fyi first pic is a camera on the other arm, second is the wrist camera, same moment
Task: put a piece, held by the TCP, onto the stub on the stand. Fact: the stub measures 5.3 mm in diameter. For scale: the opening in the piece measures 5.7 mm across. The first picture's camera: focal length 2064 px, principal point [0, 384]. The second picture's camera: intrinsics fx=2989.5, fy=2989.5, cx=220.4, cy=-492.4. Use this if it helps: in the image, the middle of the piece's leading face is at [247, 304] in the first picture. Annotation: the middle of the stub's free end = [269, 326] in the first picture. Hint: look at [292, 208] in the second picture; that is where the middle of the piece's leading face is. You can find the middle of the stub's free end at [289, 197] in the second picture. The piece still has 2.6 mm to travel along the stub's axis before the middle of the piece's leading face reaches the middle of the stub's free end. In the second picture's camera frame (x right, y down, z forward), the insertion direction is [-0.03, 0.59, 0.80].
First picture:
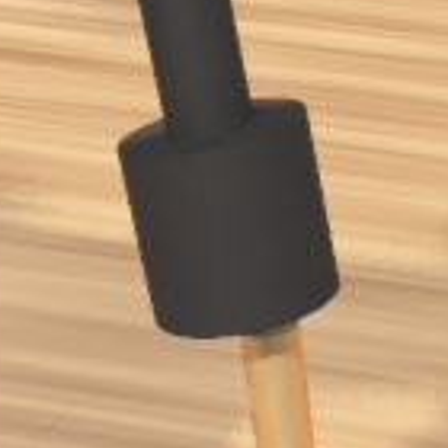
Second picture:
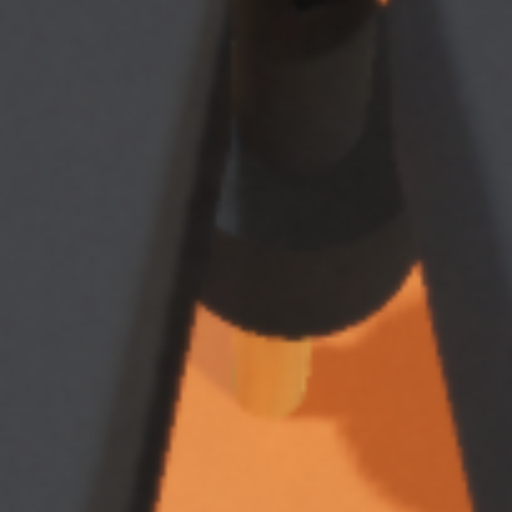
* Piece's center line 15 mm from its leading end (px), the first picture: [213, 139]
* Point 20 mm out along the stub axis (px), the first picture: [240, 104]
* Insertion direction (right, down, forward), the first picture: [0.17, 0.93, 0.33]
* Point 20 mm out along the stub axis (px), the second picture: [305, 51]
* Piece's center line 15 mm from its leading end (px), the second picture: [298, 116]
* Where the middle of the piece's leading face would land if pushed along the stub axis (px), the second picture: [290, 225]
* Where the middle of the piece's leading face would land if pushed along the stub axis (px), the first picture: [251, 332]
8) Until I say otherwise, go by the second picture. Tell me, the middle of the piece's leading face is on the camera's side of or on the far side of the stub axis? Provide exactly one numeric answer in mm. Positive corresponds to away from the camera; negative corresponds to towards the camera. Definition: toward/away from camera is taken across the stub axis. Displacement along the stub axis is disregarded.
-2
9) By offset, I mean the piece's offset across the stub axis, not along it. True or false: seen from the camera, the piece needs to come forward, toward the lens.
False
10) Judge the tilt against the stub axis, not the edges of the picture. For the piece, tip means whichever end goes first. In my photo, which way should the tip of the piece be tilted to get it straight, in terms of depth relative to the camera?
Toward the camera
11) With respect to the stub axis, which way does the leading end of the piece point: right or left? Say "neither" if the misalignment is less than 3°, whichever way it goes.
neither
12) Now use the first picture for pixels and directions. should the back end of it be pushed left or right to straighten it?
right
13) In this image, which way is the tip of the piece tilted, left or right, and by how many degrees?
Right, 3.9 degrees
